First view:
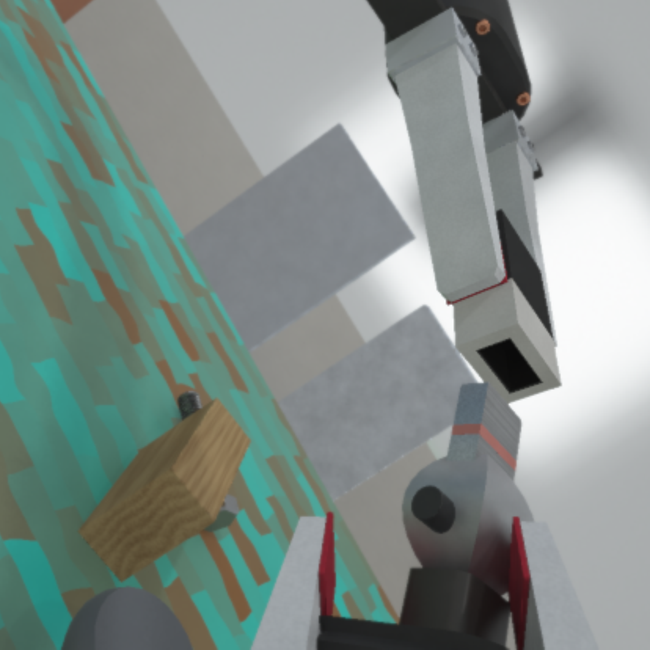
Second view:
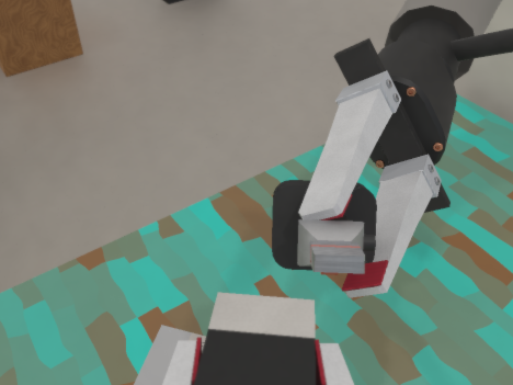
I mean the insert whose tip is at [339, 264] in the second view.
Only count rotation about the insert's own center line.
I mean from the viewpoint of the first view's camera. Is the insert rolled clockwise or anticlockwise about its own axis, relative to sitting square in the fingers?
anticlockwise
